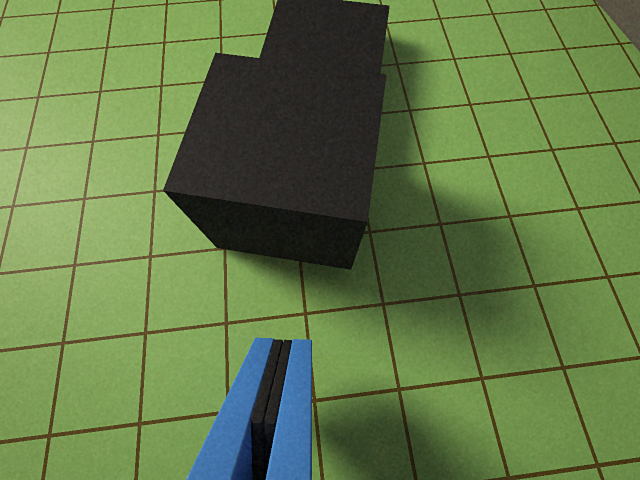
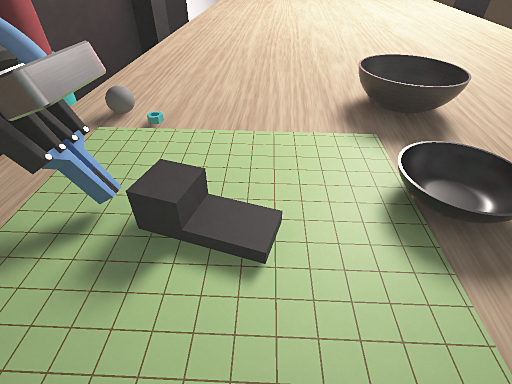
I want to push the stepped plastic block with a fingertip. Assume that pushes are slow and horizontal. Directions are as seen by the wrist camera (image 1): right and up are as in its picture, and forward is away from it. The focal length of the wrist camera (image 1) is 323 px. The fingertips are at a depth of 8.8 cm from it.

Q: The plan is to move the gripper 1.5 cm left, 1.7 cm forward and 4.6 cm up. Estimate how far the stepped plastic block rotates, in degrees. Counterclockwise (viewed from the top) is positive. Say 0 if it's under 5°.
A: -9
